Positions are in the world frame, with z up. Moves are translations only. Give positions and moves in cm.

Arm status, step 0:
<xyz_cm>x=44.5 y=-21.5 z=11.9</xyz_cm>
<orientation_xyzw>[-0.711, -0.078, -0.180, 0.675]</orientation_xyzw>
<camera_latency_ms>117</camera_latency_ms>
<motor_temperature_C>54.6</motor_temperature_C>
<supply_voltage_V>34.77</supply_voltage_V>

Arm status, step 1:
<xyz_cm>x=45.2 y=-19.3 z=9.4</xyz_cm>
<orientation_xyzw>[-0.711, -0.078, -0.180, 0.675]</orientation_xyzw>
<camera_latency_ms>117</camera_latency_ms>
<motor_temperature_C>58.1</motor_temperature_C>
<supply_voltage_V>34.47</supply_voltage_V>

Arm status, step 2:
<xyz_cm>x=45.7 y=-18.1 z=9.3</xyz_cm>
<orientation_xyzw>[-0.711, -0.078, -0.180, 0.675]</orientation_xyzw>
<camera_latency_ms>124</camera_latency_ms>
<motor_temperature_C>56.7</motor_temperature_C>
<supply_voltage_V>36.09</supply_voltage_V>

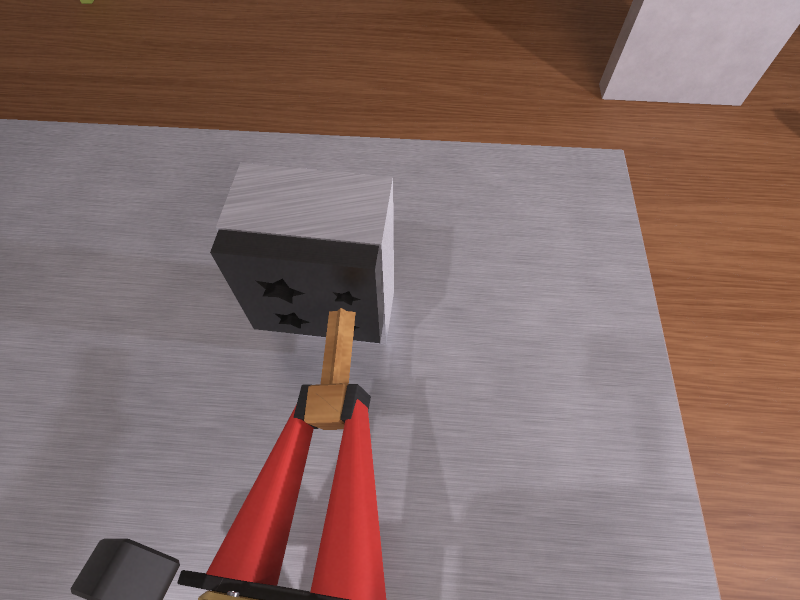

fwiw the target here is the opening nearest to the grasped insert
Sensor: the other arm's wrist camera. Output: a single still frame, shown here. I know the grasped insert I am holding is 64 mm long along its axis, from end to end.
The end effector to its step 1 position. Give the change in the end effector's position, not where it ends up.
x=-0.5 y=-1.2 z=0.1
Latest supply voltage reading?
36.09 V
